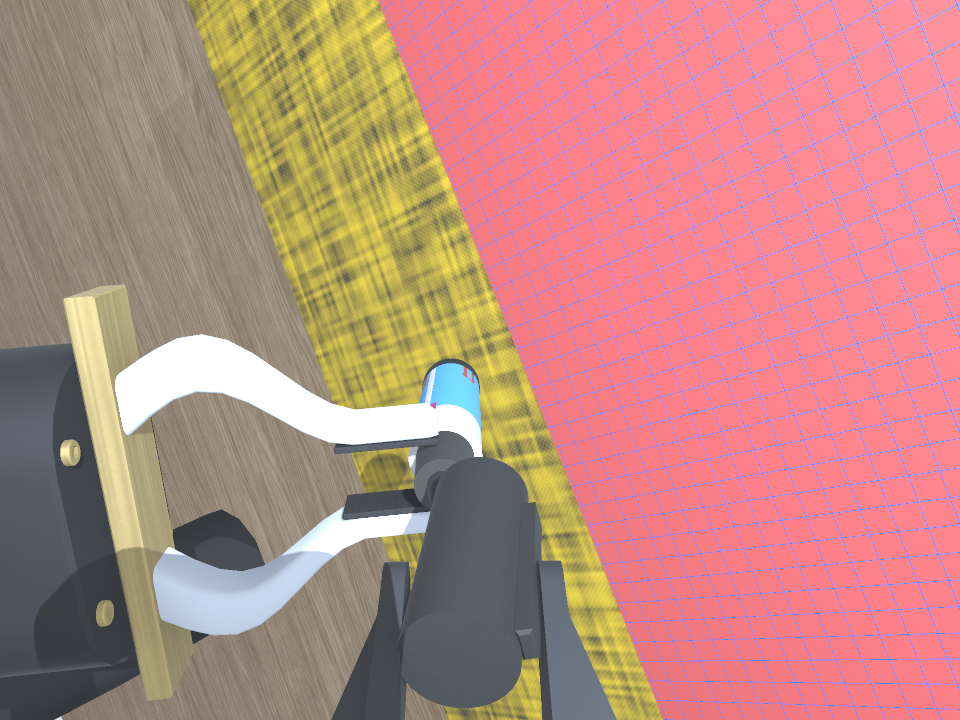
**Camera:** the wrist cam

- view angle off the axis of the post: 25°
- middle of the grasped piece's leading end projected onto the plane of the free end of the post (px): (481, 493)

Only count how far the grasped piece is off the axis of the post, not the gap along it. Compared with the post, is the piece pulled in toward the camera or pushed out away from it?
Pulled in

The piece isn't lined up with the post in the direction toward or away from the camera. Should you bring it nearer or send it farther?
Farther
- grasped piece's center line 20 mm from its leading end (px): (472, 562)

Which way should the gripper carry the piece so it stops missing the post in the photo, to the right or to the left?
It should carry it to the left.

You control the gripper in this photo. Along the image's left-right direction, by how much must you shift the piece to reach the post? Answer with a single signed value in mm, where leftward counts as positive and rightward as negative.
+7.8 mm

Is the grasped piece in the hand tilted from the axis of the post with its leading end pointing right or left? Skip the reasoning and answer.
right

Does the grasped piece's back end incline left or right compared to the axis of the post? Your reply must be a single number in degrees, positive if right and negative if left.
-5
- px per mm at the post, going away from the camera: 4.8
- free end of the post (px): (441, 507)

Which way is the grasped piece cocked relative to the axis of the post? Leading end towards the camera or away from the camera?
towards

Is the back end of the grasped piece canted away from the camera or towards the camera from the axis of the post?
away
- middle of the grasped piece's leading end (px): (482, 496)
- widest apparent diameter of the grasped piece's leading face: 93 px
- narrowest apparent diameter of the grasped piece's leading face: 78 px
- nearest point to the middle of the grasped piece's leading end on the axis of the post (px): (440, 511)
